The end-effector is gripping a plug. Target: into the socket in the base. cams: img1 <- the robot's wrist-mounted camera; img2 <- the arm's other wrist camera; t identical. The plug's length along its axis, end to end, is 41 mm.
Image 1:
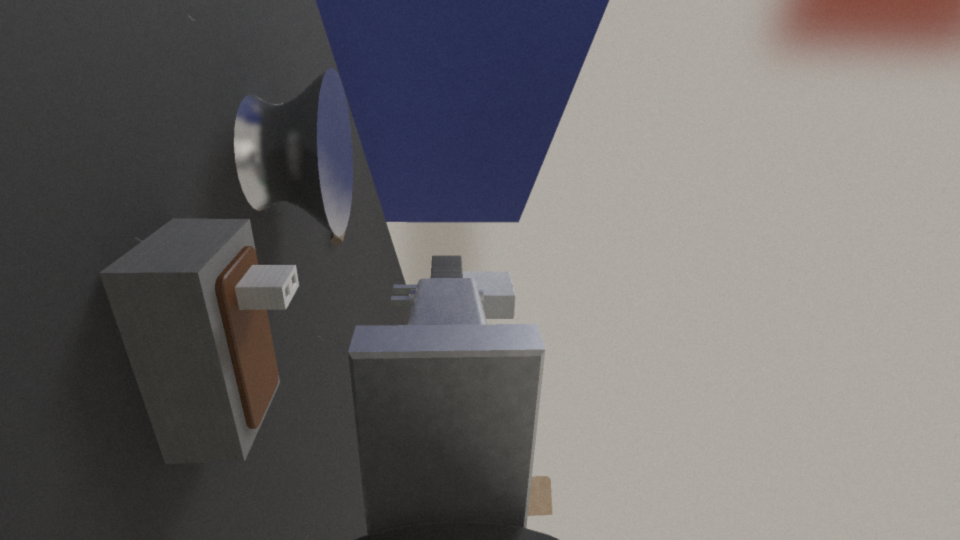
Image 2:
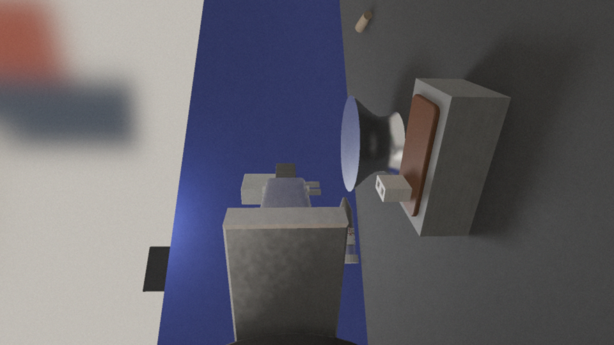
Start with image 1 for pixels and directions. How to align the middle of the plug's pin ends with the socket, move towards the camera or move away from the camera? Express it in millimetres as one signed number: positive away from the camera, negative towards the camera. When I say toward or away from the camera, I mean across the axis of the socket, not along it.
1.7
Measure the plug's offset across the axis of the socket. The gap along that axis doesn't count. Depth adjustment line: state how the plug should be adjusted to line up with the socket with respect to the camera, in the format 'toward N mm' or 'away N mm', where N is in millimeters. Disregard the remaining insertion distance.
away 1.7 mm
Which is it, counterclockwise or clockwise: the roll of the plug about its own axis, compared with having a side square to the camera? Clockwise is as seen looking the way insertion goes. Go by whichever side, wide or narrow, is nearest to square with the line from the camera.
counterclockwise
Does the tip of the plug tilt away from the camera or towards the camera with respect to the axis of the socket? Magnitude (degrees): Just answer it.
away, 0.2°
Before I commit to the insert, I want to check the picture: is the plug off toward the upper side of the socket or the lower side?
It's off toward the lower side in the picture.
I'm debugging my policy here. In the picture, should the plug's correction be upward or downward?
Upward
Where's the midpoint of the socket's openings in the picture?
(290, 286)
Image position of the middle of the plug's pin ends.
(392, 295)
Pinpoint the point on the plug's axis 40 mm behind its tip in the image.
(508, 294)
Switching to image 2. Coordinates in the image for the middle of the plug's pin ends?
(319, 188)
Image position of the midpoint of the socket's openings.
(380, 188)
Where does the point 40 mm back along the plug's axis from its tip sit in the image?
(245, 188)
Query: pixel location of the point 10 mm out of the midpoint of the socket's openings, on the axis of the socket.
(362, 188)
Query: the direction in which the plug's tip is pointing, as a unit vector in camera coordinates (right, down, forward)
[1.00, 0.00, 0.07]
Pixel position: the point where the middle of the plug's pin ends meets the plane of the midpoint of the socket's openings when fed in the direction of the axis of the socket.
(382, 187)
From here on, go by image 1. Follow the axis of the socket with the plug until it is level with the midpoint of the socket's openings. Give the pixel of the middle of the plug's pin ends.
(289, 296)
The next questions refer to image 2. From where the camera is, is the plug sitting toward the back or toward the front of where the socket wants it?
front
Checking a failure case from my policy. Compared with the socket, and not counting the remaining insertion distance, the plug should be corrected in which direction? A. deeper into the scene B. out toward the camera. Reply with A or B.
A
